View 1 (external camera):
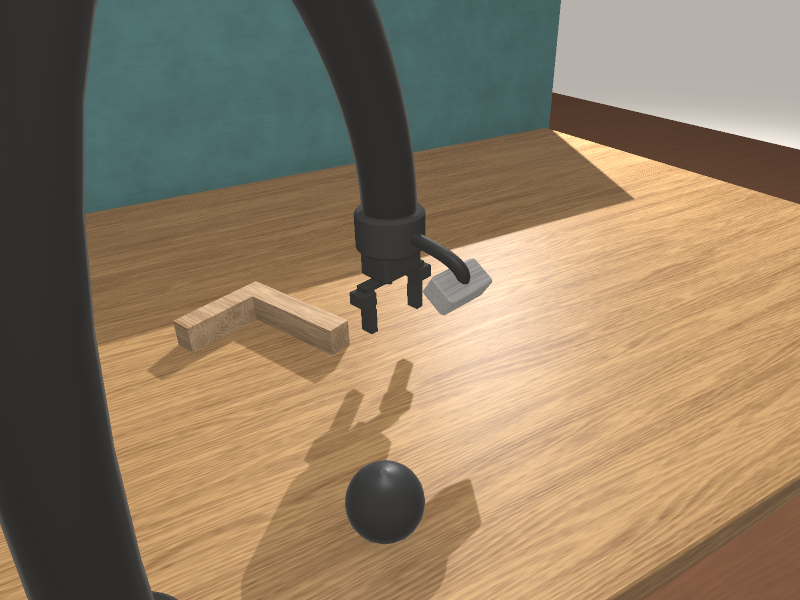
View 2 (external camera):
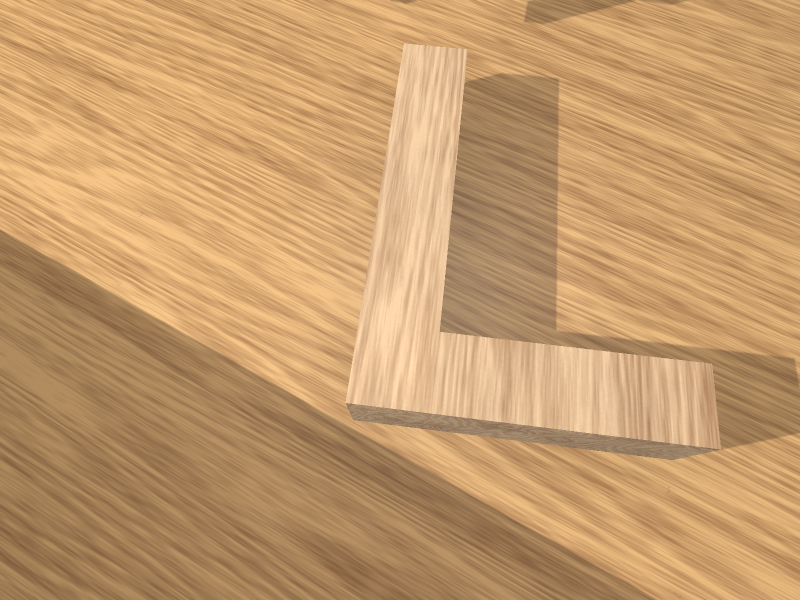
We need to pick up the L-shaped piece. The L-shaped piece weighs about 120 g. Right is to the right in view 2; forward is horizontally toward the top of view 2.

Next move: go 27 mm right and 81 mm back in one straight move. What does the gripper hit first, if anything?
Nothing
